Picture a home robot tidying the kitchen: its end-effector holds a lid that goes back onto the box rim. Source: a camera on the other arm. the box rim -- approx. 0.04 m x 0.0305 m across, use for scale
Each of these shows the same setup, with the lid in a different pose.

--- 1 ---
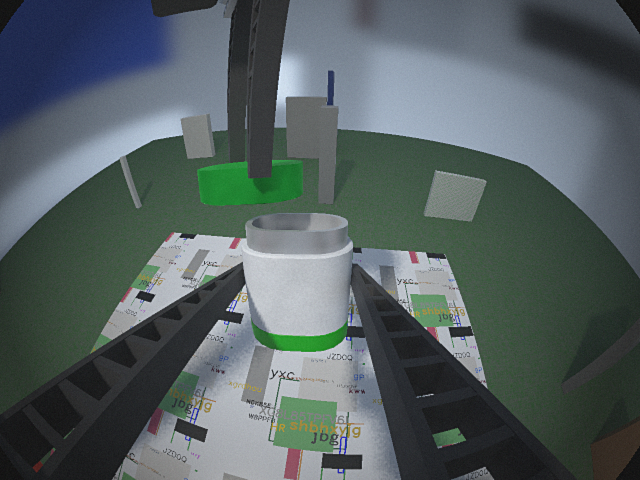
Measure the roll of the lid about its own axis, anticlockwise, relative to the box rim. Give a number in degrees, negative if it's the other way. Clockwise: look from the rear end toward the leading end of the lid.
0
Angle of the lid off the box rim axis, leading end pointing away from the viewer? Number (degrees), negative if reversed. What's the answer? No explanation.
5
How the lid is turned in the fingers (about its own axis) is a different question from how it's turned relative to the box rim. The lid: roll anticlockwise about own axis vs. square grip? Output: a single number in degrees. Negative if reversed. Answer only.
-30
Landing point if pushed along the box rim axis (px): (252, 215)
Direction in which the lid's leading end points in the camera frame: [0.00, 0.92, 0.39]

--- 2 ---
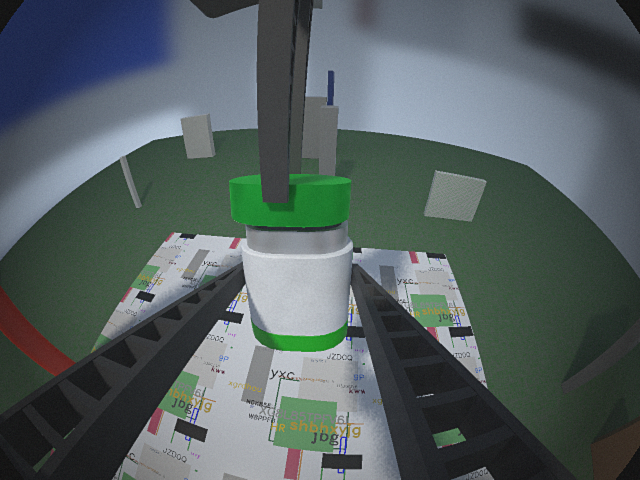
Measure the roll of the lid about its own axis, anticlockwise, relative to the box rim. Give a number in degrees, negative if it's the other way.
0
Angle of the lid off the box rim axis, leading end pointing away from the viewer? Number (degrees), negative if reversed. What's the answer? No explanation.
3
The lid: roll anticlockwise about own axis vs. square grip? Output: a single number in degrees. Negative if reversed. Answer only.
0
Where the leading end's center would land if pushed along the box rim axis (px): (290, 221)
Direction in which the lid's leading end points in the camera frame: [-0.03, 0.93, 0.36]

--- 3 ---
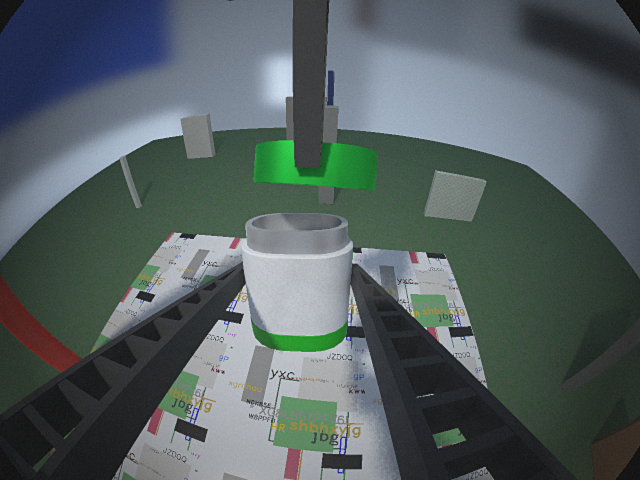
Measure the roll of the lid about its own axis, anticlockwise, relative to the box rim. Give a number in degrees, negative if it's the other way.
-1
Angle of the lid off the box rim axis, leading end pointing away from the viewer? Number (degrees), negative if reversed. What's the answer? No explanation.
-5
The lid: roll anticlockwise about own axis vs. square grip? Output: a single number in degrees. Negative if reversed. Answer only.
0
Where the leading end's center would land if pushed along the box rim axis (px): (314, 221)
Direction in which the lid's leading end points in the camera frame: [-0.07, 0.97, 0.23]

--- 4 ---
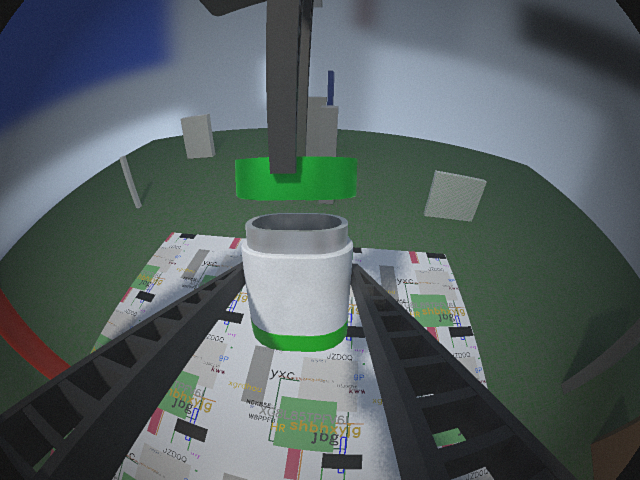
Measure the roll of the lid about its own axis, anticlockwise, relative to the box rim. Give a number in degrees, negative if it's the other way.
0
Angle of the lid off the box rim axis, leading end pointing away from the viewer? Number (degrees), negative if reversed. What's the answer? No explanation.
0
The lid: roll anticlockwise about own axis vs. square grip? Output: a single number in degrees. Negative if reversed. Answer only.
0
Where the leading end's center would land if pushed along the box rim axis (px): (296, 220)
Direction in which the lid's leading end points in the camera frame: [-0.01, 0.95, 0.31]

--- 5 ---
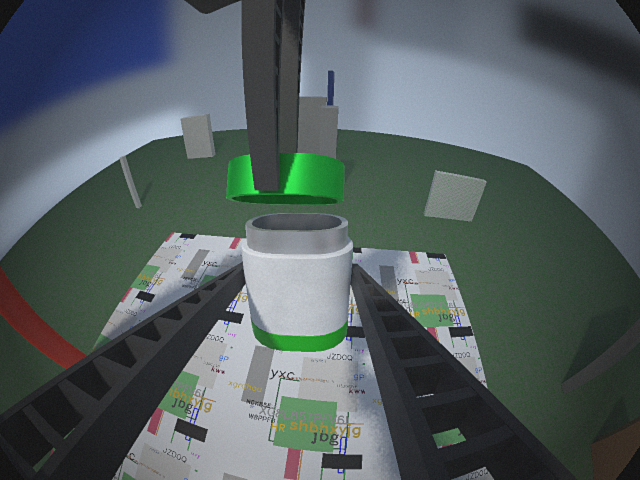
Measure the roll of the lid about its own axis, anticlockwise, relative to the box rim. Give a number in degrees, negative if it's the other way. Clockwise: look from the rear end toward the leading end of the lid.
-2
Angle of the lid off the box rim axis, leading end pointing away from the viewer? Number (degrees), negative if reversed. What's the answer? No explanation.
-15
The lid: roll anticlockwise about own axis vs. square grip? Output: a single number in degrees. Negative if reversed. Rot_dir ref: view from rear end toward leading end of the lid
0
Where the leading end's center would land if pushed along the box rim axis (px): (285, 220)
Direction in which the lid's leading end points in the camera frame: [-0.03, 1.00, 0.06]

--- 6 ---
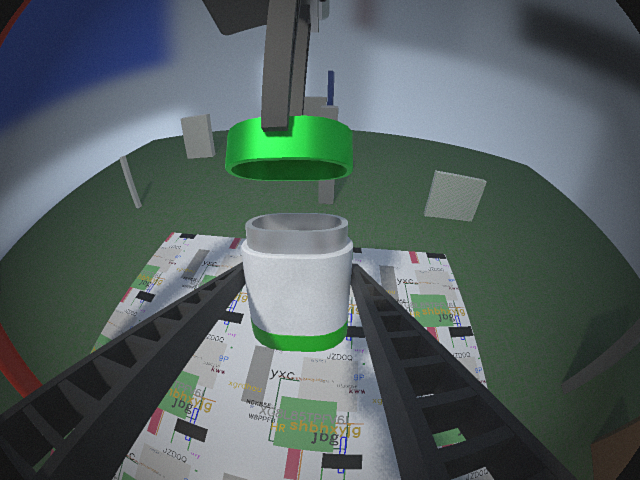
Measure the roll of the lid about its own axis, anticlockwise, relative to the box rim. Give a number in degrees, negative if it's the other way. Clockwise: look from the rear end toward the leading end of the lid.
2
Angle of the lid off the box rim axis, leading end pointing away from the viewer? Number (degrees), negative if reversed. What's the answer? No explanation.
-15
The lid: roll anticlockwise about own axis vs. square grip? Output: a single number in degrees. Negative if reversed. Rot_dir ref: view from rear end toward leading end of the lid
2
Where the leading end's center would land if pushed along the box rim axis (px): (289, 223)
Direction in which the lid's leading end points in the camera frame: [-0.01, 1.00, 0.06]

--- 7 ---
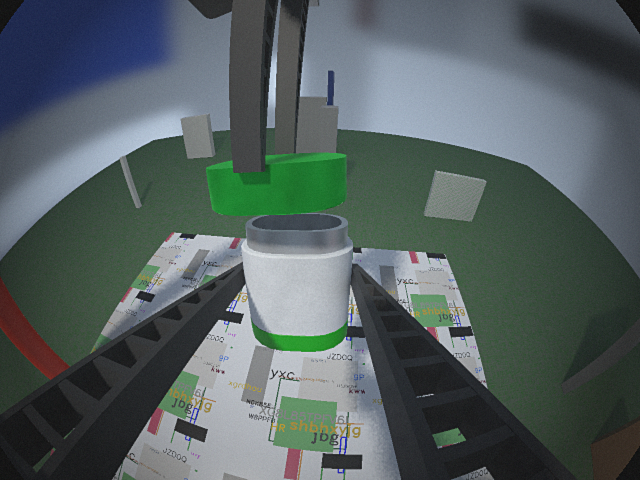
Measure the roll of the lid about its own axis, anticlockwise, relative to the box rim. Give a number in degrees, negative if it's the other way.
-4
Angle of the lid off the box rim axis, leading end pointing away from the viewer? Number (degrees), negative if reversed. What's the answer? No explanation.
6
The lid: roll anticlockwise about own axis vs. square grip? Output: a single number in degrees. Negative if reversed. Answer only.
0
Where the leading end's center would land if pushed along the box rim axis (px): (279, 228)
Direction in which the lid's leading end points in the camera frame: [0.04, 0.91, 0.42]

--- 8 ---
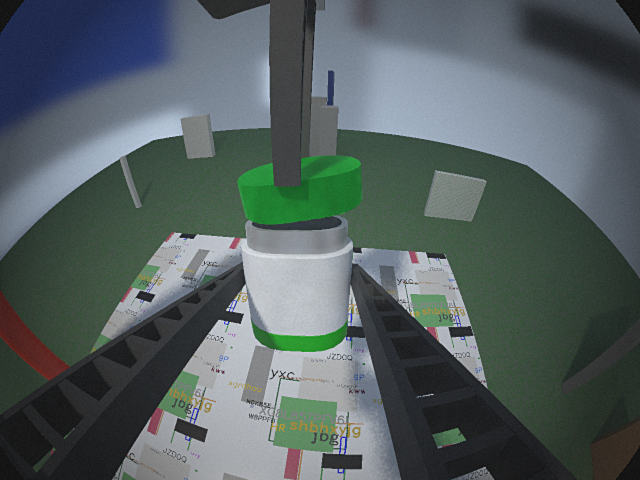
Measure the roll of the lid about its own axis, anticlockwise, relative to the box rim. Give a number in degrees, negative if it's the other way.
6
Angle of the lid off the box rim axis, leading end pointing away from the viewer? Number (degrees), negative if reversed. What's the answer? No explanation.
12
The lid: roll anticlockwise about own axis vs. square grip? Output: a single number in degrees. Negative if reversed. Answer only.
6
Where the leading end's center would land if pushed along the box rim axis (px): (303, 220)
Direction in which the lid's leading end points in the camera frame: [0.11, 0.85, 0.51]
